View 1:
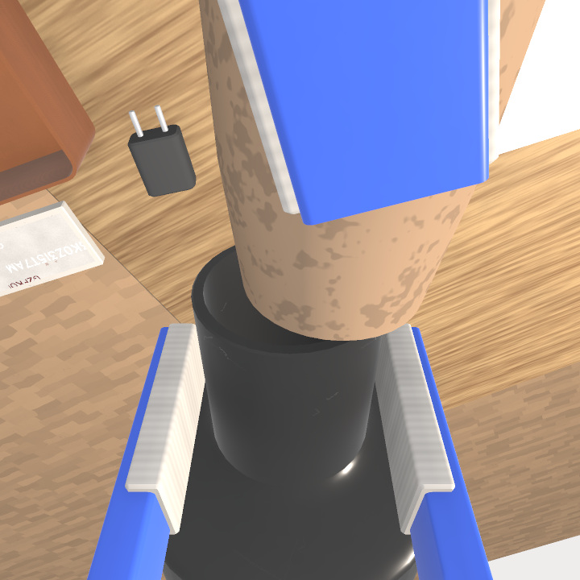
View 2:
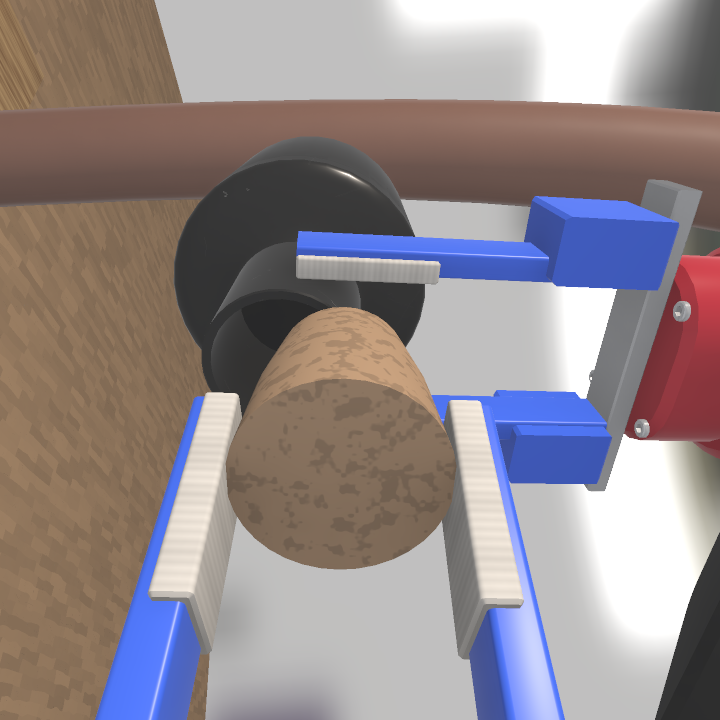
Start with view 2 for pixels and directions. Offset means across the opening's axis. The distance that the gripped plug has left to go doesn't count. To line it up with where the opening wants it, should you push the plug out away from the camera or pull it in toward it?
Push out
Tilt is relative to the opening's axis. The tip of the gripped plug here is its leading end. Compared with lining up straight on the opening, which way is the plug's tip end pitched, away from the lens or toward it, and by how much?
Away from the lens, 2°
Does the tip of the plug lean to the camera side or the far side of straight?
It leans to the far side, by 2°.
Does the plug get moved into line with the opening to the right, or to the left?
left
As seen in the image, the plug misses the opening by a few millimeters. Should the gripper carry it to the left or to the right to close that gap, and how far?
To the left, 13.6 mm
